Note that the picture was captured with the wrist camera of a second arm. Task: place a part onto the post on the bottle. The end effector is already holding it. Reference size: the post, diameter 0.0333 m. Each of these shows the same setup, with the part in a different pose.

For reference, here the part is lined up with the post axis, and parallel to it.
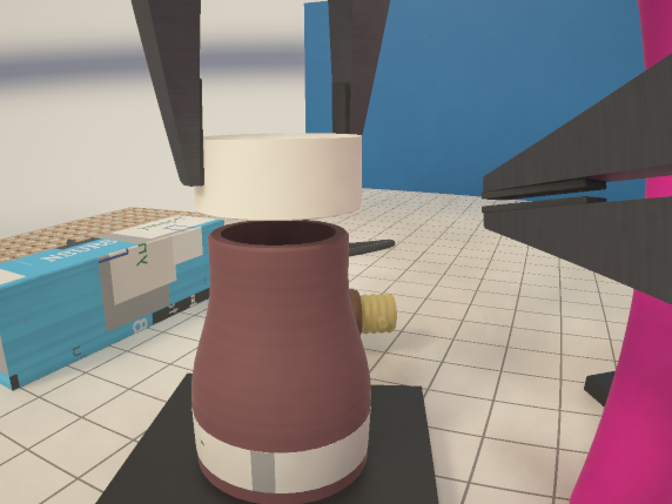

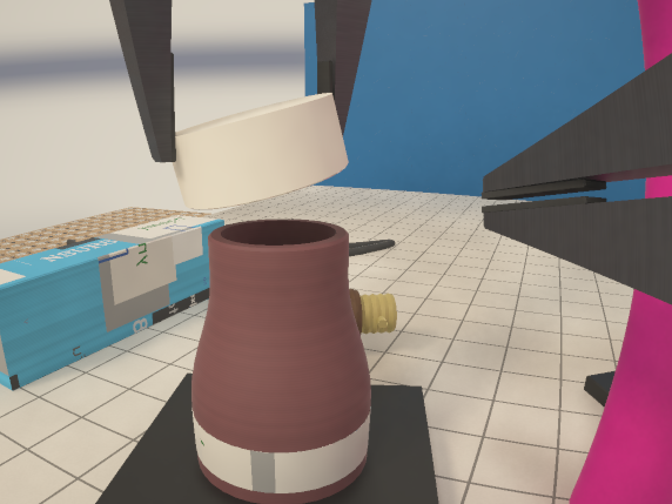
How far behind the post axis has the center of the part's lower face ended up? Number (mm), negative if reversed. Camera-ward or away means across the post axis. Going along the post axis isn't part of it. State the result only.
-0.8
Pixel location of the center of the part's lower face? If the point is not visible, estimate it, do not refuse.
(266, 181)
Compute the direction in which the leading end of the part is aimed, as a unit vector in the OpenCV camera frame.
[0.24, 0.92, 0.30]

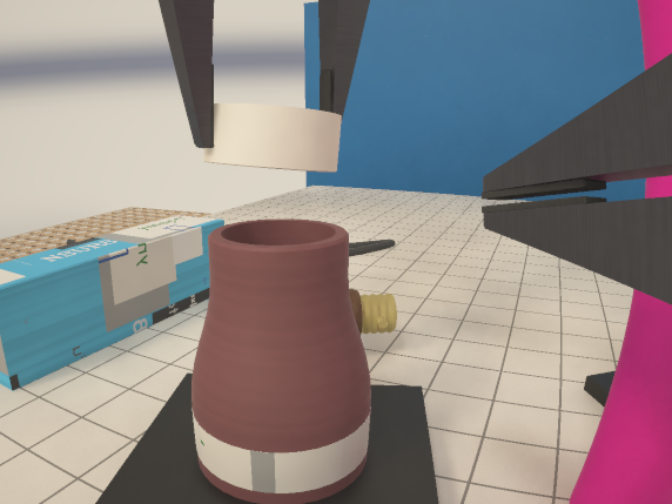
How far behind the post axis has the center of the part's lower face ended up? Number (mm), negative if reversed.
+31.7
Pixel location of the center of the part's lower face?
(269, 166)
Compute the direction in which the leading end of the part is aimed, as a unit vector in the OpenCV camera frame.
[-0.08, 0.98, 0.17]

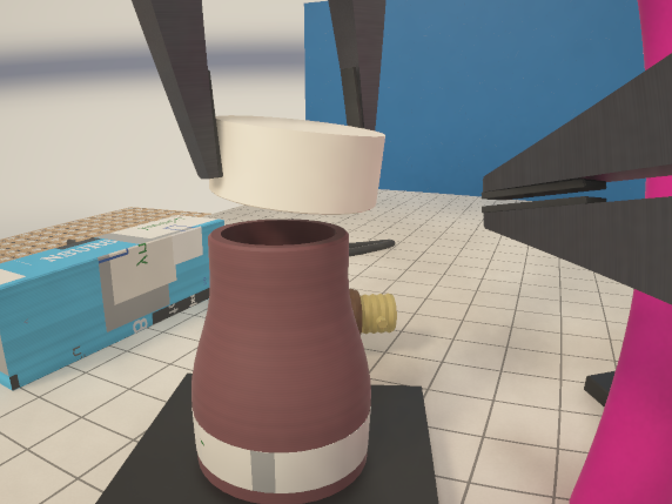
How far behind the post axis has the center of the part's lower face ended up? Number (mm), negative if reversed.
-0.5
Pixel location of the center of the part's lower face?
(292, 193)
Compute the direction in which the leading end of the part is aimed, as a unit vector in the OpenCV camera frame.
[-0.10, 0.95, 0.29]

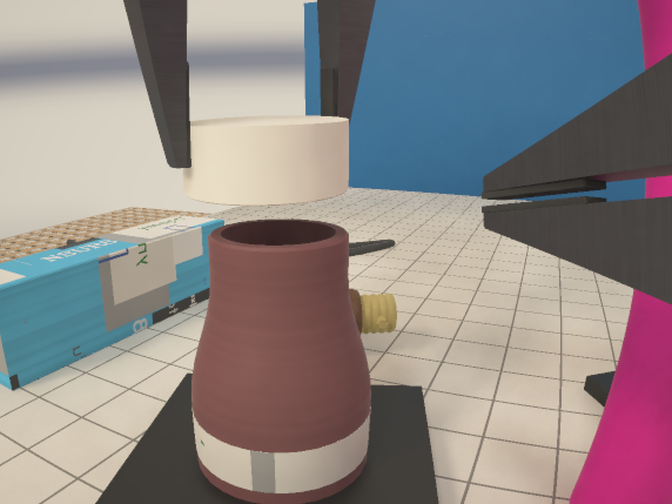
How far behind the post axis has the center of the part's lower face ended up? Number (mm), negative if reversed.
+2.4
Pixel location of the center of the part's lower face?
(266, 188)
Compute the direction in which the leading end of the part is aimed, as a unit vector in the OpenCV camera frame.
[0.02, 0.96, 0.29]

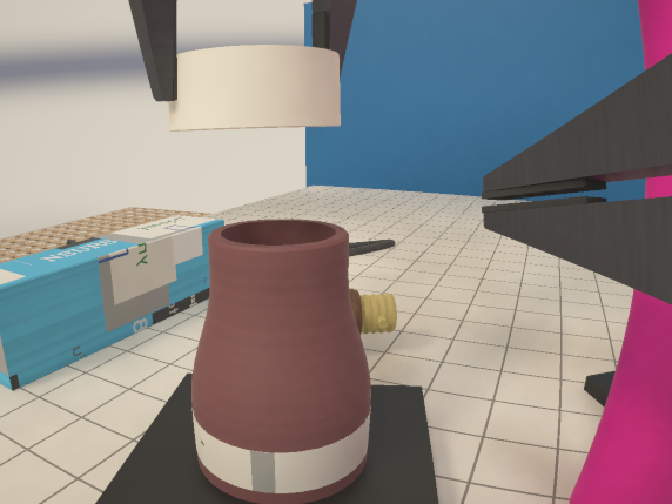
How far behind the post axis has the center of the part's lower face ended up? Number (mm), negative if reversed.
-0.7
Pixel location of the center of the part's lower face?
(254, 127)
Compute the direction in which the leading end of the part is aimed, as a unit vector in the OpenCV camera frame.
[0.02, 0.97, 0.23]

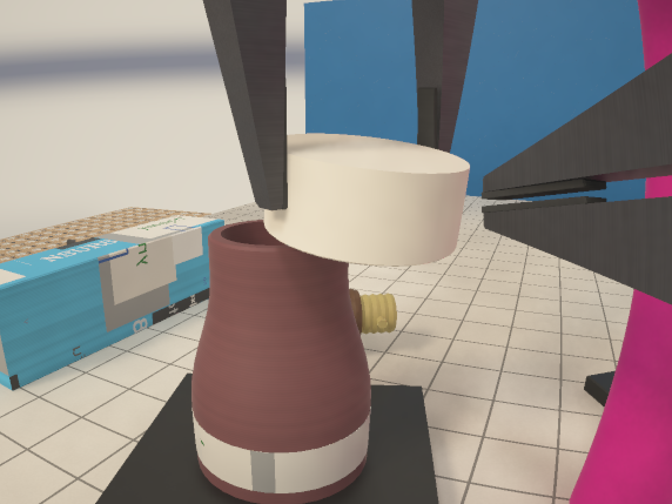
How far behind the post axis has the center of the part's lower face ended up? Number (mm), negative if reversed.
-18.1
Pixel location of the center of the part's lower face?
(360, 229)
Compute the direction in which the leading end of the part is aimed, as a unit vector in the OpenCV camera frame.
[-0.08, 0.94, 0.34]
